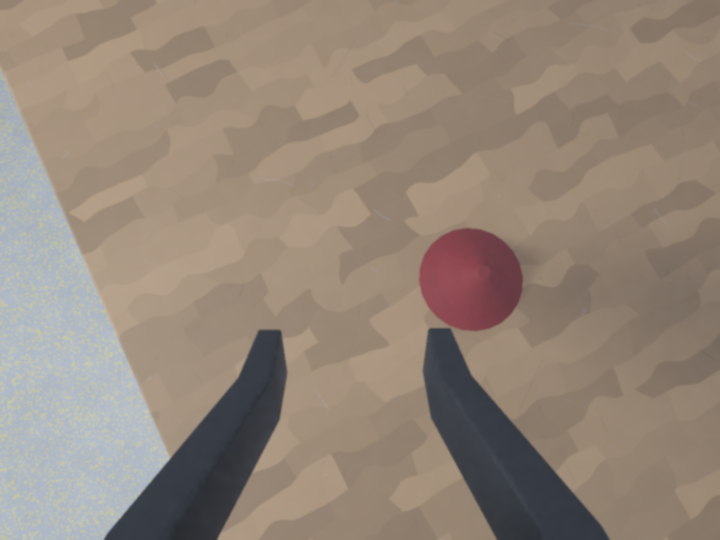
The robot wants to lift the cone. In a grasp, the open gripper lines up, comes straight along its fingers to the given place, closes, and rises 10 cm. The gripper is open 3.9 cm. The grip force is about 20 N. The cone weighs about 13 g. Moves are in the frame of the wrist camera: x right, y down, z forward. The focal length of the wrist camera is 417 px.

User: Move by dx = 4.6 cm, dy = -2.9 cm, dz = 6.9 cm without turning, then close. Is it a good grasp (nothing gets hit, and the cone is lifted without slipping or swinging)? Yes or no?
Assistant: No

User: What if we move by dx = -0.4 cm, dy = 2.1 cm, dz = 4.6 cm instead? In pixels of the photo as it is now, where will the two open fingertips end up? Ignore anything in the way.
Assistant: (294, 382) and (395, 381)

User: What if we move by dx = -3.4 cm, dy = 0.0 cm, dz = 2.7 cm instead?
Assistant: (200, 337) and (315, 336)

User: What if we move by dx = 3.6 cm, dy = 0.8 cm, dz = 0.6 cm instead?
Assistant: (410, 377) and (542, 375)

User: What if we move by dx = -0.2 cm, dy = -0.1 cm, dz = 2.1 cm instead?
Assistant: (291, 337) and (410, 336)

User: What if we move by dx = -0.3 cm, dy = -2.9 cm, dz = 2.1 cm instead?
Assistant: (287, 253) and (406, 252)

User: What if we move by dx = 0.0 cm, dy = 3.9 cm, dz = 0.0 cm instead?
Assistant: (284, 494) and (425, 492)

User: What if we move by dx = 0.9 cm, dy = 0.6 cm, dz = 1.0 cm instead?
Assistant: (320, 367) and (449, 365)

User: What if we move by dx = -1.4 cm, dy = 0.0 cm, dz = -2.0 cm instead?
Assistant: (209, 370) and (379, 368)
